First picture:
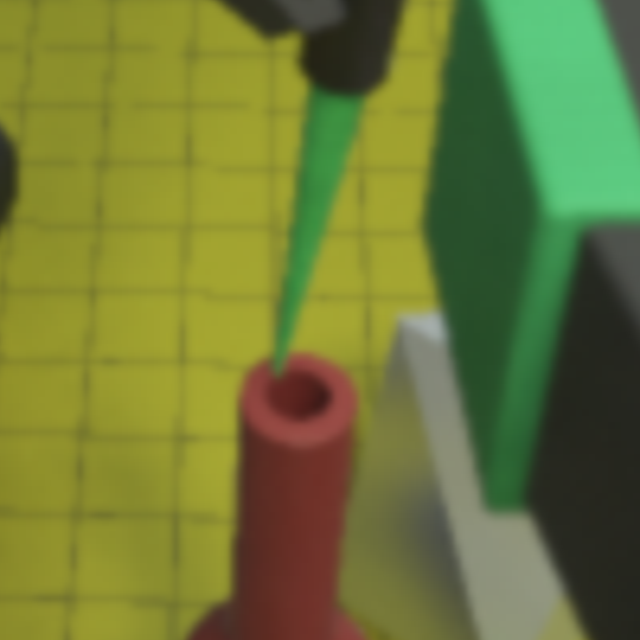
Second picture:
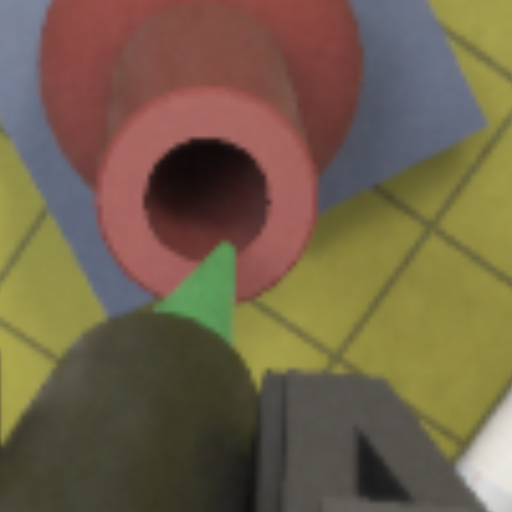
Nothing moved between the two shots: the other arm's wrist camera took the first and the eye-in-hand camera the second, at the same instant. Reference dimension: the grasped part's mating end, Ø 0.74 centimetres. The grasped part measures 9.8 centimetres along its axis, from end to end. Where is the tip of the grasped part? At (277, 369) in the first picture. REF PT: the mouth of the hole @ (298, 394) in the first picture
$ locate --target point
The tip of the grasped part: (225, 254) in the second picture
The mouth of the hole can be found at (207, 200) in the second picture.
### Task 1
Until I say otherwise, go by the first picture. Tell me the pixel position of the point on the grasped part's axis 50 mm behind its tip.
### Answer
(338, 84)
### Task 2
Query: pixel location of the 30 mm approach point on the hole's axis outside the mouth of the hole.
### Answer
(310, 234)
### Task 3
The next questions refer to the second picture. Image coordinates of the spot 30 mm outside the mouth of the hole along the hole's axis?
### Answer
(211, 296)
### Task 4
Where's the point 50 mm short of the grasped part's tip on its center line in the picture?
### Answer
(157, 407)
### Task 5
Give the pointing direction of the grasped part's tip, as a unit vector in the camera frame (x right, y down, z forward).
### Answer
[0.07, -0.29, 0.95]
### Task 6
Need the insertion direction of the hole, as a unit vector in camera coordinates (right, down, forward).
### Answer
[-0.01, -0.34, 0.94]
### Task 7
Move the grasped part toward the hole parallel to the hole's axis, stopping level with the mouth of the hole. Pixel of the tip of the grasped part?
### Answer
(224, 246)
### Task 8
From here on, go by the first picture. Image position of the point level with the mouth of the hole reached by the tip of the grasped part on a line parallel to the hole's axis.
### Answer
(276, 382)
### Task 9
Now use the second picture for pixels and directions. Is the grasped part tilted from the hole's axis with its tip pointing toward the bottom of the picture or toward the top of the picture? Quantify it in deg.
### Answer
down, 3.0°
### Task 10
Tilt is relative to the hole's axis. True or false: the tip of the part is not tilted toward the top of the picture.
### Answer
True
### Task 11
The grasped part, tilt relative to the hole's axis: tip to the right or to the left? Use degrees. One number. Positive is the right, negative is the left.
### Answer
+4.8
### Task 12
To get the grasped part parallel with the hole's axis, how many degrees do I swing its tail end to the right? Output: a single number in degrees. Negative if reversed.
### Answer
+4.8
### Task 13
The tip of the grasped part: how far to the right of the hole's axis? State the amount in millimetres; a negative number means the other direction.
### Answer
+1.2
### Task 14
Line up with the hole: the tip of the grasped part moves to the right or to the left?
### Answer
left
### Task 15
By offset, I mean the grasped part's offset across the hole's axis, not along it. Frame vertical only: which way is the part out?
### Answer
Toward the bottom
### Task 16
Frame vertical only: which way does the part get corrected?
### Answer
Toward the top
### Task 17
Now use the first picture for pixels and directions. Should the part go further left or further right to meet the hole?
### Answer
right
